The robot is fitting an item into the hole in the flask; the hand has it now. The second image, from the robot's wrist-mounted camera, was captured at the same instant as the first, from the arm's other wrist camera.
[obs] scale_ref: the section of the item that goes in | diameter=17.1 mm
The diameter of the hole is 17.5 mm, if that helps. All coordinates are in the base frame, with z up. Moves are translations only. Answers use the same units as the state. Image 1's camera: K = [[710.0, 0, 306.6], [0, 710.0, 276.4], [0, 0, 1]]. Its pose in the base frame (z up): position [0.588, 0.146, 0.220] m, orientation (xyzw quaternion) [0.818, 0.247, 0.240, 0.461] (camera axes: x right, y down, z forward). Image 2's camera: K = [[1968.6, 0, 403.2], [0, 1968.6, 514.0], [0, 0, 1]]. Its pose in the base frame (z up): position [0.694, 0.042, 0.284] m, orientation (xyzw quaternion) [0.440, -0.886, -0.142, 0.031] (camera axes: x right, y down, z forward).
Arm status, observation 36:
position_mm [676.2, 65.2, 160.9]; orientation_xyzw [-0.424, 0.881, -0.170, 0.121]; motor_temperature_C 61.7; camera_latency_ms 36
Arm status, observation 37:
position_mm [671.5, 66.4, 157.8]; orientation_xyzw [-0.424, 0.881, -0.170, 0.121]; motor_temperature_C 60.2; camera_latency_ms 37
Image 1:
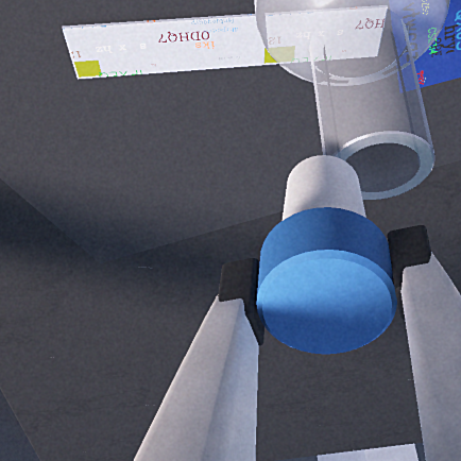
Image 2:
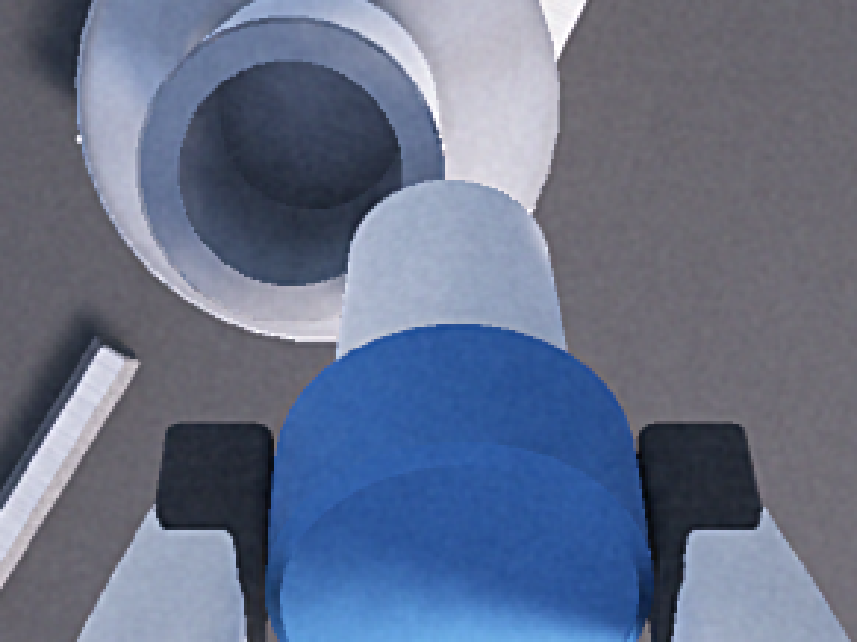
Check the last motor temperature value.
60.2 C

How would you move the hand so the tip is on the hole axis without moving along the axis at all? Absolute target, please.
[683.8, 72.3, 158.8]

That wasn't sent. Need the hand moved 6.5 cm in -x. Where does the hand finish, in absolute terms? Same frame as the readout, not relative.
[606.5, 66.4, 157.8]

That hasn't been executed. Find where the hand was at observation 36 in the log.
[676.2, 65.2, 160.9]
